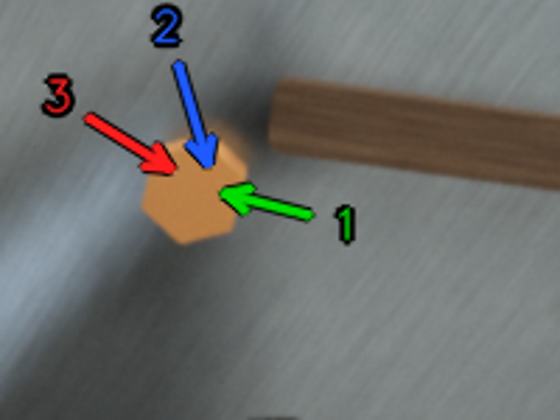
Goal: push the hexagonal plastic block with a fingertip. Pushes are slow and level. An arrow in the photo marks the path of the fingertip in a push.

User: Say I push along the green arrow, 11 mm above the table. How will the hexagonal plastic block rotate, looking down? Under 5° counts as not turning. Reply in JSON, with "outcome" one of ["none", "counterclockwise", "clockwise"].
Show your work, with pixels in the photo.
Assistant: The push goes from [308, 215] to [225, 193].
In the photo, it goes mostly left.
The center of mass is at [196, 186].
The push's line passes through the center of mass.
Pushing left, through the center of mass, slides it with almost no turn.
Answer: {"outcome": "none"}
